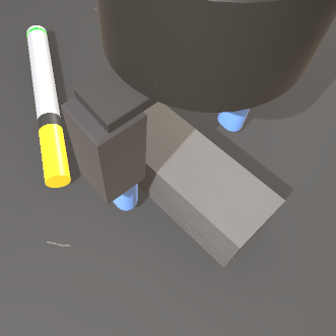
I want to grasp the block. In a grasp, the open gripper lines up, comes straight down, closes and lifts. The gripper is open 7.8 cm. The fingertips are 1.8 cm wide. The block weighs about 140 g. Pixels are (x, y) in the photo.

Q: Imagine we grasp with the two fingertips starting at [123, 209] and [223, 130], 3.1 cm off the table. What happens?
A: It's held firmly, and lifts cleanly.
